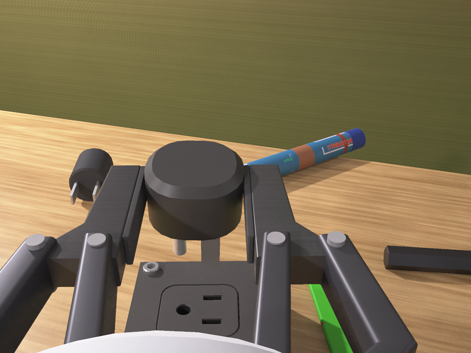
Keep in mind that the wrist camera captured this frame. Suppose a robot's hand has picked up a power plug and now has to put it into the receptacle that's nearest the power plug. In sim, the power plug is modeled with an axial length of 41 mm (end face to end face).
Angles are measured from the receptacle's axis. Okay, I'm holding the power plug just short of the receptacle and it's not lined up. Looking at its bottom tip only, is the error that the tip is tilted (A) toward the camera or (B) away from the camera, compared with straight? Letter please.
B

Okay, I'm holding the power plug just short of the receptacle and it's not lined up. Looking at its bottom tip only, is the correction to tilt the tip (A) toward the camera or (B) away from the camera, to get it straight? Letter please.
A
